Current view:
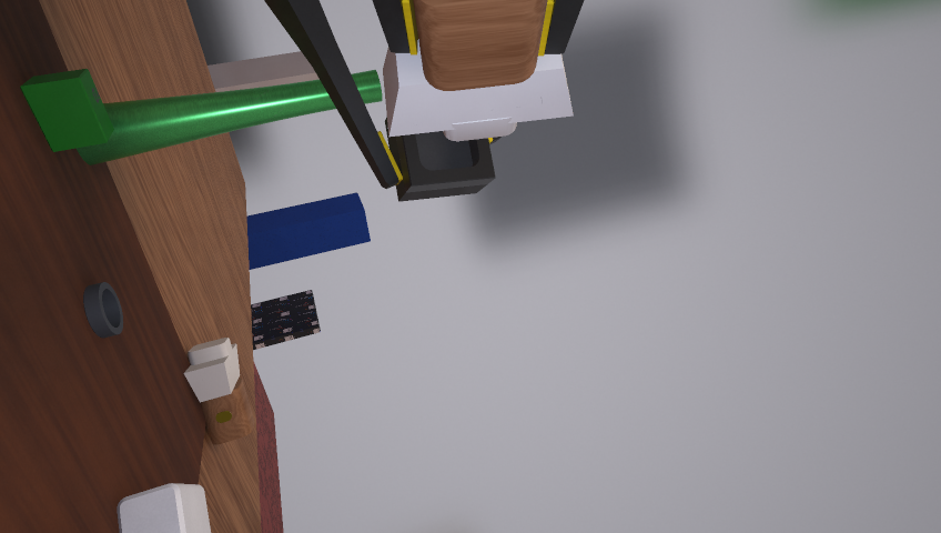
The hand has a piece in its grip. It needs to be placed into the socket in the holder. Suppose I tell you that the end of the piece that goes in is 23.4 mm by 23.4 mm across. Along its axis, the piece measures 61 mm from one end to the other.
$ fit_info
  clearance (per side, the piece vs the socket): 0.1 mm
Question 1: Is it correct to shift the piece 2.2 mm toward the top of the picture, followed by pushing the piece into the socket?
No. Tilt the piece's back end 18° to the right and 8° toward the bottom of the picture, pivoting on its leading end. Roll it 5° anticlockwise, as seen from its back end. Then make that move, and guide it straight in.
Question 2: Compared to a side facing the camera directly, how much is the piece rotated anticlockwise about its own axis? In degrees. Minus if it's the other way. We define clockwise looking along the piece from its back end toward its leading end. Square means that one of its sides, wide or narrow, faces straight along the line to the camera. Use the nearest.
8
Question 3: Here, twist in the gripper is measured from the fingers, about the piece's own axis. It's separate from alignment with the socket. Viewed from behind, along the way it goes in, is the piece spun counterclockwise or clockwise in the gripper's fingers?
counterclockwise
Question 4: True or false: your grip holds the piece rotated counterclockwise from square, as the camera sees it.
True
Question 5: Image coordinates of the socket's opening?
(446, 138)
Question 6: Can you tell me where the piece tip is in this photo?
(476, 107)
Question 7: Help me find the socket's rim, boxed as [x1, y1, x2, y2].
[411, 106, 481, 171]
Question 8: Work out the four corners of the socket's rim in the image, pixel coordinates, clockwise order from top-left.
(411, 109), (470, 106), (481, 165), (421, 171)
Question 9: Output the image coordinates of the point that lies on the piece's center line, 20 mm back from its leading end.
(477, 70)
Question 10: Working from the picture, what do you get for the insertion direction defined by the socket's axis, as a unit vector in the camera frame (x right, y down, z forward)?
[-0.31, 0.13, 0.94]
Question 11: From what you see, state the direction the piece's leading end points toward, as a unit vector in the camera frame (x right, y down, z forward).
[0.00, 0.27, 0.96]
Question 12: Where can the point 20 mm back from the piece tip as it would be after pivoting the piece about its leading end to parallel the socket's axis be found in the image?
(498, 80)
